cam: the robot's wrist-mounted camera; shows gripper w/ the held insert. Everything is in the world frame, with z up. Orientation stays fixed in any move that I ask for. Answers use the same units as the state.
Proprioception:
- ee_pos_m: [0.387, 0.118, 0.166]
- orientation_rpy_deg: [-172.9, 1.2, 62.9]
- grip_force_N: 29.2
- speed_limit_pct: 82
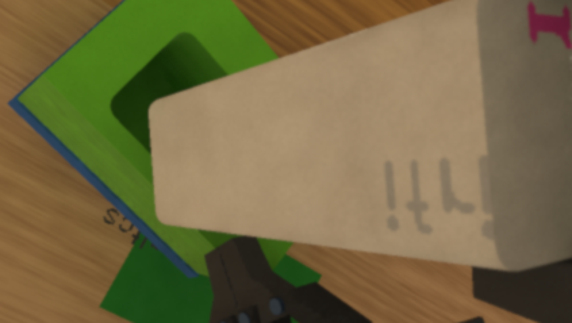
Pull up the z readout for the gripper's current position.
0.166
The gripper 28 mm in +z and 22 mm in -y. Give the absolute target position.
[0.387, 0.096, 0.194]
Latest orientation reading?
[-172.9, 1.2, 62.9]
